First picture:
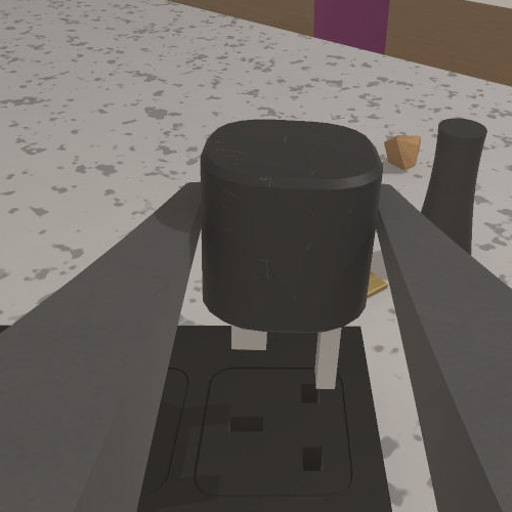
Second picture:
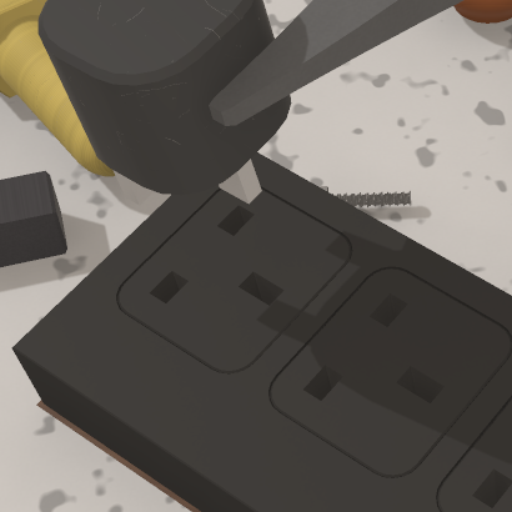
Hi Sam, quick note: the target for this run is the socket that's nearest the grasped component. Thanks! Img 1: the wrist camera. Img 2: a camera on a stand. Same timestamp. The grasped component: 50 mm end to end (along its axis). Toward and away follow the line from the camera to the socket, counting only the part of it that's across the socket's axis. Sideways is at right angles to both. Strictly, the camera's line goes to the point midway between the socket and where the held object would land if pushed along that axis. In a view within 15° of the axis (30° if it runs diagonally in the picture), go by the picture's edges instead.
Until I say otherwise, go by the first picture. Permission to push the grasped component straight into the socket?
Not yet. Tilt the grasped component's rear end 2.4° left, pivoting on its leading end. Move the grasped component 1.6 mm left and 3.6 mm away from the camera. Then push it straight in.
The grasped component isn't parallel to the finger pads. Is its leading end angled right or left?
left
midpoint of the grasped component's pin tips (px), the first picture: (281, 346)
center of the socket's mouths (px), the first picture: (274, 424)
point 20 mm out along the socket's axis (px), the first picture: (274, 364)
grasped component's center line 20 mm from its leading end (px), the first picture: (285, 273)
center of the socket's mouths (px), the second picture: (235, 272)
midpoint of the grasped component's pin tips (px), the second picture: (214, 176)
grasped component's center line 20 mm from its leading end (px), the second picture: (188, 110)
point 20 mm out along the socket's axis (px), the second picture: (216, 216)
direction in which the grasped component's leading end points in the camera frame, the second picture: [0.08, 0.57, 0.82]
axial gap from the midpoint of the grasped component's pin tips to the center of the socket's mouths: 28.5 mm
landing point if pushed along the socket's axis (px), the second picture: (240, 258)
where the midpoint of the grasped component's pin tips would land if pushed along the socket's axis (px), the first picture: (281, 434)
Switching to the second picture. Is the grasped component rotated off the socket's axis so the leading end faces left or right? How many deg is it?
2.3° right
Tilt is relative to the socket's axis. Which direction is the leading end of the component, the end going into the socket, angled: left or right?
right
